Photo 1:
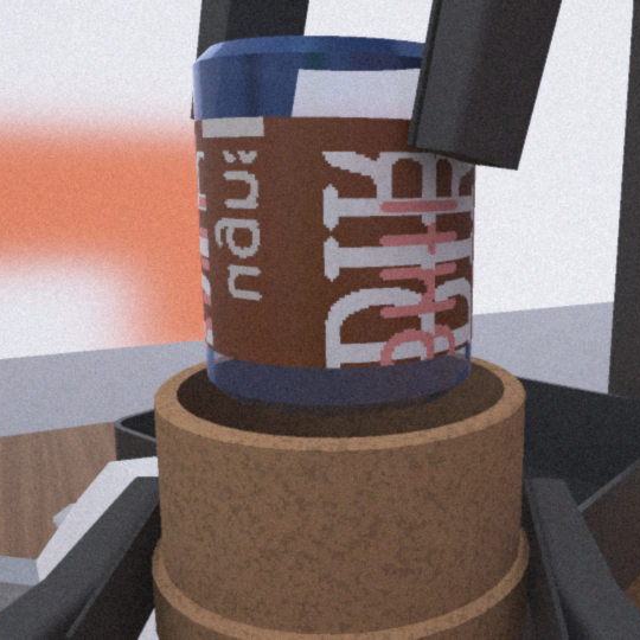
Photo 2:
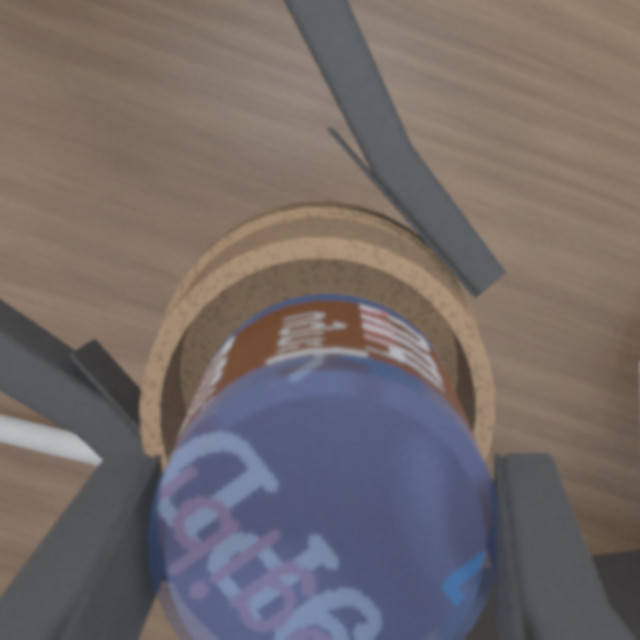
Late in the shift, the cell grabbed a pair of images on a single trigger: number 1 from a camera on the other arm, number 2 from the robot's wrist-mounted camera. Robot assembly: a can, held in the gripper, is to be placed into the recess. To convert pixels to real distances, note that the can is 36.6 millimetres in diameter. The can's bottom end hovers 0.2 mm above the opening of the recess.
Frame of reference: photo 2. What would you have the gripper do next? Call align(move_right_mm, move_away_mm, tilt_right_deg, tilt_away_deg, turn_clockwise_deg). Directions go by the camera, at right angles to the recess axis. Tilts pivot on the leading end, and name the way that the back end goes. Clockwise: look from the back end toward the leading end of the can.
align(-1.0, -0.4, 0, 0, 0)
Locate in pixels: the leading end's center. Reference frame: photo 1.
(341, 379)
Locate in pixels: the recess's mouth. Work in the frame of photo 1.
(343, 382)
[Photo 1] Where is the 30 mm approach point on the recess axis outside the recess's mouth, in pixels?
(341, 164)
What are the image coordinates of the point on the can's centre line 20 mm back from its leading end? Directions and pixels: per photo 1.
(339, 237)
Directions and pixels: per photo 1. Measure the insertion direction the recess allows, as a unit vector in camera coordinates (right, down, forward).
[-0.01, 0.98, 0.20]
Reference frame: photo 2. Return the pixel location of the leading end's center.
(326, 416)
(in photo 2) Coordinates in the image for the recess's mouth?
(319, 413)
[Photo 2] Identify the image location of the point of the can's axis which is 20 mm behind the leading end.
(326, 467)
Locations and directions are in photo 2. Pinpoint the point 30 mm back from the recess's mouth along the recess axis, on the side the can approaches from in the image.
(318, 495)
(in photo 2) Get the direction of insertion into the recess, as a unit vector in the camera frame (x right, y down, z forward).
[-0.09, -0.12, 0.99]
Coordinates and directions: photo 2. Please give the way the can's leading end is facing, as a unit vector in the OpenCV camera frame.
[-0.09, -0.11, 0.99]
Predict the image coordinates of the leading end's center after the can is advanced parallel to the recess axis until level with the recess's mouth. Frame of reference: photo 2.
(326, 416)
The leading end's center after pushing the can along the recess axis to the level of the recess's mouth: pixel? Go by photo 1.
(341, 380)
